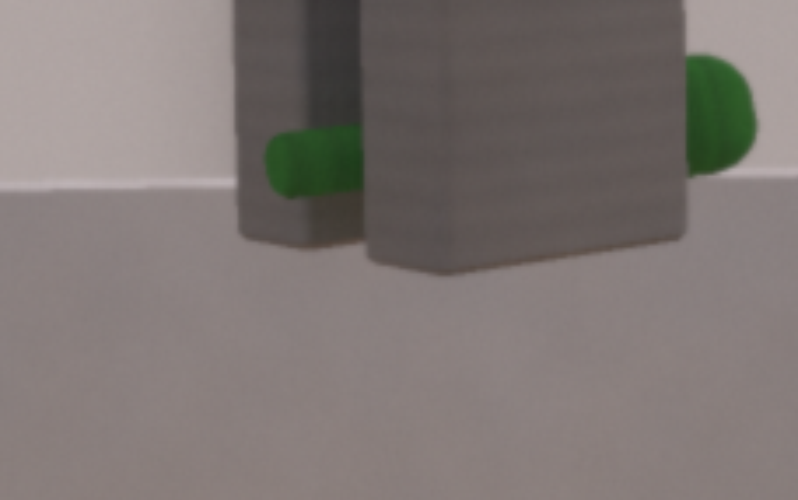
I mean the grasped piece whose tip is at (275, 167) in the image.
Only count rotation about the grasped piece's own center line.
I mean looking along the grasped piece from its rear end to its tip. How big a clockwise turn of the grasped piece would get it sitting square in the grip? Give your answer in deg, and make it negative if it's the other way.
-13
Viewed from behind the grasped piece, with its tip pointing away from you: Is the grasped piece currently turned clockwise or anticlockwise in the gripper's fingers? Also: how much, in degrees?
Clockwise, 13 degrees
